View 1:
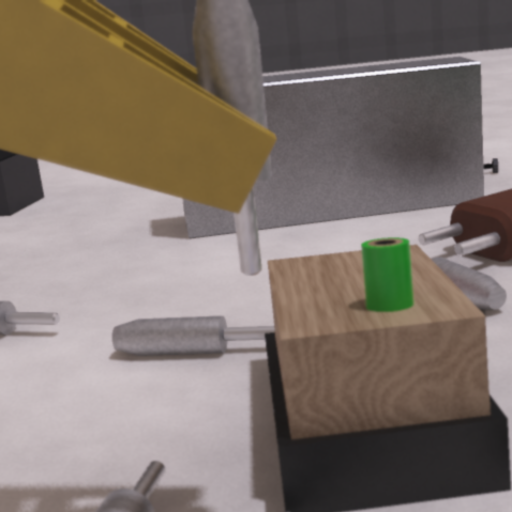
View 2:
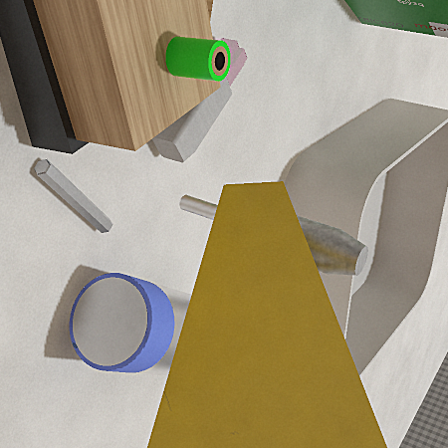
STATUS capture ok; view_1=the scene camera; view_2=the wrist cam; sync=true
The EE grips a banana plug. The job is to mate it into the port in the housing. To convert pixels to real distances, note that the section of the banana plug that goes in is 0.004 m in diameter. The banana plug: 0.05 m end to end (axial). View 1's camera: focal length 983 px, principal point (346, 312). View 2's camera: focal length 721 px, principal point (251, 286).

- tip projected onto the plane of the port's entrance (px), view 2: (175, 199)

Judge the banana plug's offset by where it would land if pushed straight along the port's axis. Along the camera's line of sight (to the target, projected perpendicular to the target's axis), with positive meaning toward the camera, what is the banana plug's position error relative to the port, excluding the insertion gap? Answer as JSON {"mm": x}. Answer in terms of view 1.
{"mm": 27.8}
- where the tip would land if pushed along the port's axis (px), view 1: (253, 285)
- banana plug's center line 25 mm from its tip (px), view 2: (266, 229)
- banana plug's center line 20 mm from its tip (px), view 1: (240, 166)
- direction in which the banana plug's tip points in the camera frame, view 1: [0.07, 0.93, 0.37]
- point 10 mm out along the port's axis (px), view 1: (381, 195)
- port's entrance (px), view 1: (385, 242)
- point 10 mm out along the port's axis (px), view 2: (251, 64)
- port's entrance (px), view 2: (219, 61)
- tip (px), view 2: (182, 201)
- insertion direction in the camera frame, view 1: [0.09, 0.96, 0.27]

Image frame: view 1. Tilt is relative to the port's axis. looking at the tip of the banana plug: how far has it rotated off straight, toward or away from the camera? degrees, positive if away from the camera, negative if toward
+6°

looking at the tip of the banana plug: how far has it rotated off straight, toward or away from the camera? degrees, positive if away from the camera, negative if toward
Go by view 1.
+6°
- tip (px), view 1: (251, 273)
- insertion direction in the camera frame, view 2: [-0.85, -0.24, 0.48]

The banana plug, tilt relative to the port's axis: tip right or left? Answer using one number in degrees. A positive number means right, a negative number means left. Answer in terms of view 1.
-1

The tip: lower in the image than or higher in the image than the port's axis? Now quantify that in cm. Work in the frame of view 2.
3.70 cm lower
